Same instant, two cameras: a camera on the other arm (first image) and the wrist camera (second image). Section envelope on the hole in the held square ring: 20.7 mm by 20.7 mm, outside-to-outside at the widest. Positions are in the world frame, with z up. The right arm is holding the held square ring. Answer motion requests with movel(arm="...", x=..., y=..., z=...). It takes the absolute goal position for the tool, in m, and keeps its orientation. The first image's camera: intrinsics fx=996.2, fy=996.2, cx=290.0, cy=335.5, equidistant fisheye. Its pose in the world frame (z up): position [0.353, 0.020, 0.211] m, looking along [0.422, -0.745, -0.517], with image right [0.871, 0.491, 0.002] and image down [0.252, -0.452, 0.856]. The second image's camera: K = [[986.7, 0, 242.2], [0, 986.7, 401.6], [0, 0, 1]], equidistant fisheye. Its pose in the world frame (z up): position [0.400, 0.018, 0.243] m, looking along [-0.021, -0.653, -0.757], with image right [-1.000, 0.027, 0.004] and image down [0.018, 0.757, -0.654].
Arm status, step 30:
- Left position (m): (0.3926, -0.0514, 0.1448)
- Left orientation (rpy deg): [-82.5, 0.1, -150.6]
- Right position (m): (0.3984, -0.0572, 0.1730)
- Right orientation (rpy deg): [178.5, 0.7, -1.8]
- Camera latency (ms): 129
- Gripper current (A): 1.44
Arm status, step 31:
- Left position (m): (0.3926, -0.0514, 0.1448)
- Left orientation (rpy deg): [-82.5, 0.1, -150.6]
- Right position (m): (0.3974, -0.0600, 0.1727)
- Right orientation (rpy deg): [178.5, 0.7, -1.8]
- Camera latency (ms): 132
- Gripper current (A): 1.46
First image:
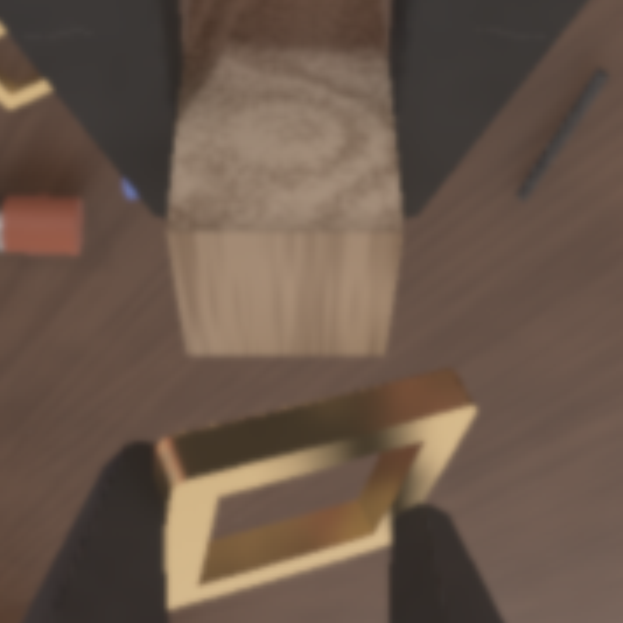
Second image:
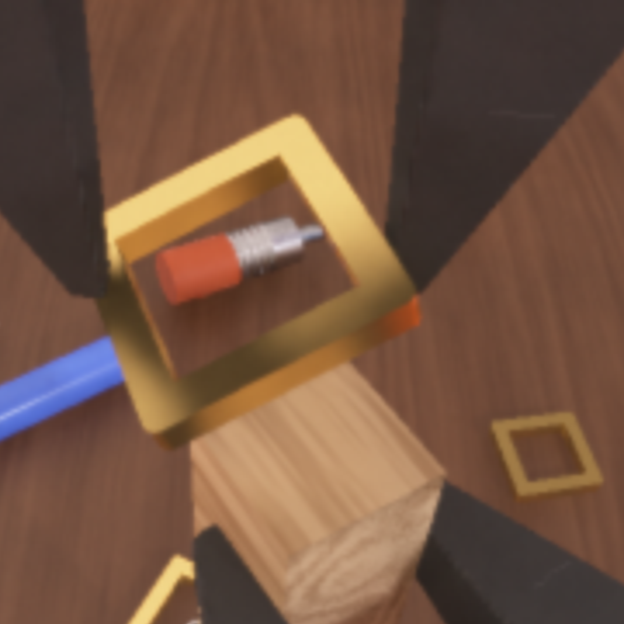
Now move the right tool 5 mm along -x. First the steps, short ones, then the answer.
Now at (0.3974, -0.0600, 0.1727)
Move by (-0.0050, 0.0000, 0.0000)
x: 0.3974 - 0.0050 = 0.3924
y: -0.0600 + 0.0000 = -0.0600
z: 0.1727 + 0.0000 = 0.1727
So: movel(arm="right", x=0.3924, y=-0.0600, z=0.1727)
